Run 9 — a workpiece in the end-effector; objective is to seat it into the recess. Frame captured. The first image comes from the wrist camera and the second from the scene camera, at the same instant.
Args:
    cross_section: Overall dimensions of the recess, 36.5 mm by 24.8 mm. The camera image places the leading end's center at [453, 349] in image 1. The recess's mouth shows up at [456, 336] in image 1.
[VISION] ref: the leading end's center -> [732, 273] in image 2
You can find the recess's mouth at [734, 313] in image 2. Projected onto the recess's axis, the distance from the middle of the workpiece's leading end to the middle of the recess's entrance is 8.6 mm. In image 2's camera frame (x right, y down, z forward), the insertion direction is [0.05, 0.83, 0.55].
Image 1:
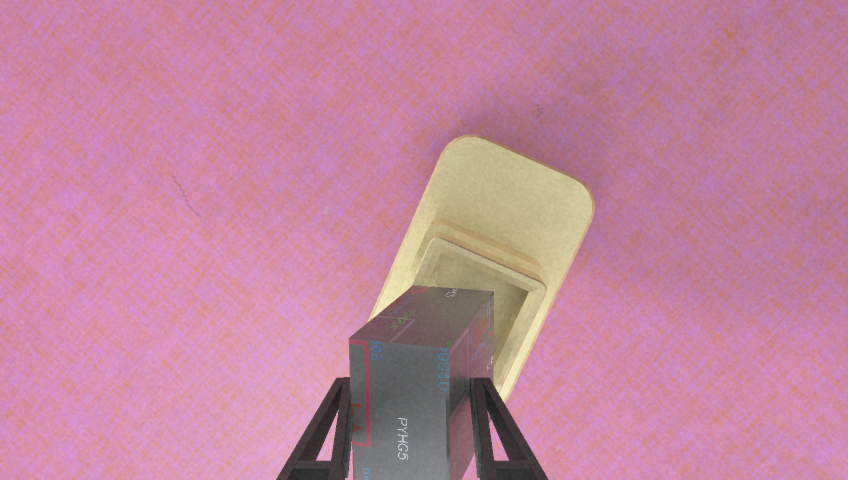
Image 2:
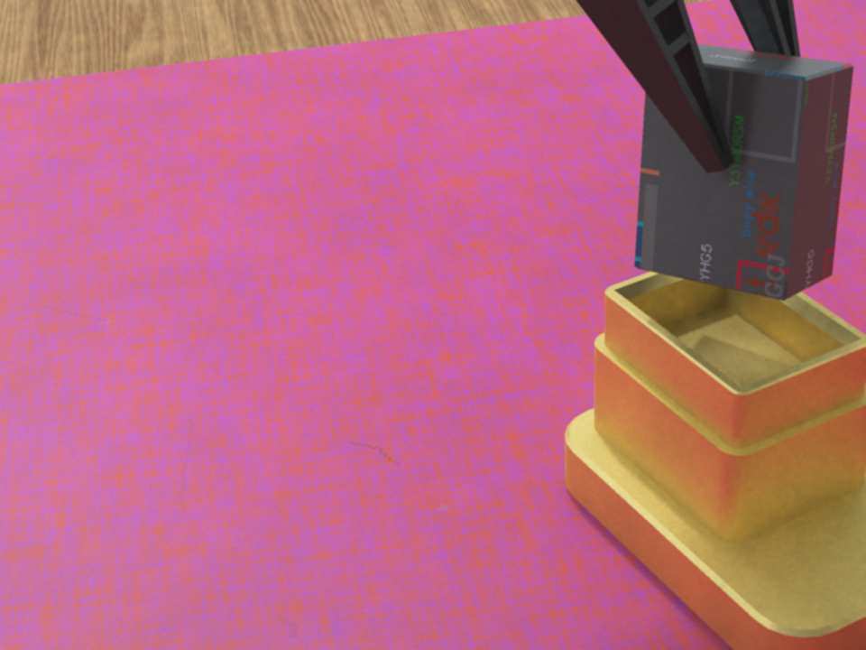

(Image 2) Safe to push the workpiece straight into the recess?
Not yet. Tilt the workpiece's back end 15.2° towards the camera, pivoting on its leading end. Twist it 23.2° clockwise, as seen from its back end. Then guide it straight in.
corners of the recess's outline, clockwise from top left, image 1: [441, 253], [529, 293], [471, 418], [384, 379]
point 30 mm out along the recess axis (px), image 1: [454, 369]
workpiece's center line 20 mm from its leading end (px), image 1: [430, 380]
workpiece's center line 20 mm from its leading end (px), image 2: [741, 172]
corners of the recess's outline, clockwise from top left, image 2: [627, 291], [726, 255], [846, 337], [743, 379]
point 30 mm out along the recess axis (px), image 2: [742, 178]
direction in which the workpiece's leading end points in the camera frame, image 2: [-0.02, 0.95, 0.32]
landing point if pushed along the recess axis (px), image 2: [730, 310]
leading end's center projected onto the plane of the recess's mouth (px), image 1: [454, 341]
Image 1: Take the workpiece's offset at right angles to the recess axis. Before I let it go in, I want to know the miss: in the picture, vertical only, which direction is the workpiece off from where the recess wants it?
Down
